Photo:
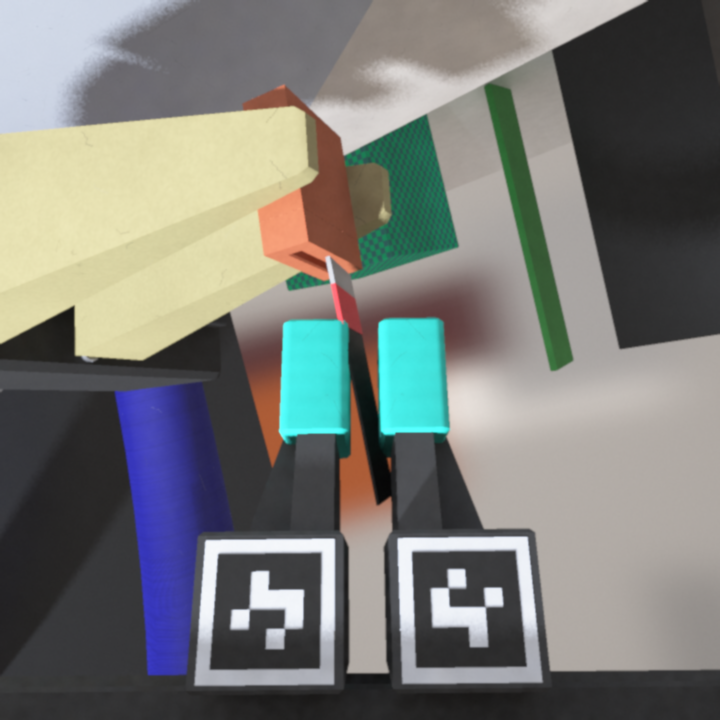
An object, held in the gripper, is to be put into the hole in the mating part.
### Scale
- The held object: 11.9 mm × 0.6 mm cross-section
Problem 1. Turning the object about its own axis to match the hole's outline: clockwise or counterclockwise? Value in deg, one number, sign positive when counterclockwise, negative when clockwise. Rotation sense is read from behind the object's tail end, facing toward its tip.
11
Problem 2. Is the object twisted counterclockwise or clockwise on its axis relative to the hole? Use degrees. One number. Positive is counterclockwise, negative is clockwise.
-11
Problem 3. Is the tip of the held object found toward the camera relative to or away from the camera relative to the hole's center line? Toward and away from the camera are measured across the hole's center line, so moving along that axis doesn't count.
Toward
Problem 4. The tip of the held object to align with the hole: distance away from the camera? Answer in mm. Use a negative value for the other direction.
2.5
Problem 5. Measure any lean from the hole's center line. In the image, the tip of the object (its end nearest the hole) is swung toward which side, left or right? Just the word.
left
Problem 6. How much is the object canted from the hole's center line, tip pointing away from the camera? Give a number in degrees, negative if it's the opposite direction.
-1
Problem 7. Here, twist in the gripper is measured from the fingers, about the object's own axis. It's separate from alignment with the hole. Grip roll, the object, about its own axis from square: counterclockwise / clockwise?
Counterclockwise
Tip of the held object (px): x=338, y=266
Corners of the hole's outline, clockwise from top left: x=290, y=254, x=300, y=251, x=340, y=270, x=331, y=273
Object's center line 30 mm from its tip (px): x=379, y=464
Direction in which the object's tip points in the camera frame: [-0.20, -0.97, 0.14]
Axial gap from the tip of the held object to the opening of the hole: 1.9 mm
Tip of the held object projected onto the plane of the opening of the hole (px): x=336, y=254
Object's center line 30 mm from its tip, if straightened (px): x=370, y=465
